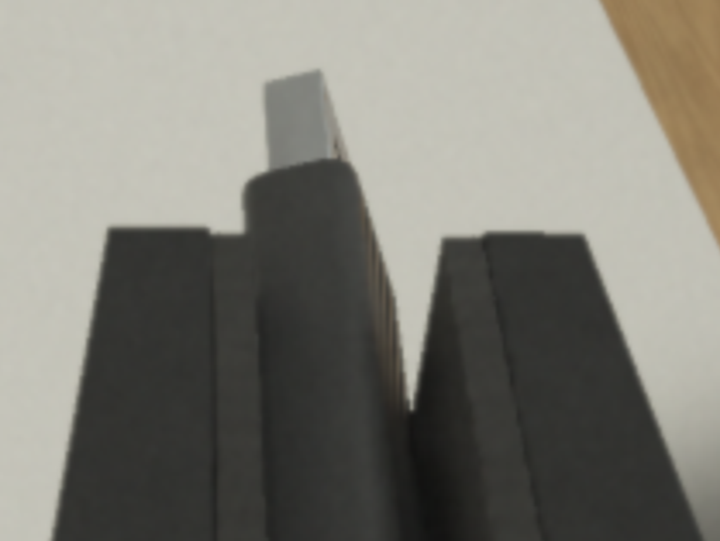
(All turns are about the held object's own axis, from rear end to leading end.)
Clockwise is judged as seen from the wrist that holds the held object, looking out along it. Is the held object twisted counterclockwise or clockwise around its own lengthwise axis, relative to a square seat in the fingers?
Counterclockwise

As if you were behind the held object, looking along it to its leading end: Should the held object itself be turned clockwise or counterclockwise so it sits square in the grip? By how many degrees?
Clockwise, 18 degrees

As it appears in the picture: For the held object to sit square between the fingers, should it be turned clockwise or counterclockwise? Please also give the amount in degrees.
Clockwise, 18 degrees
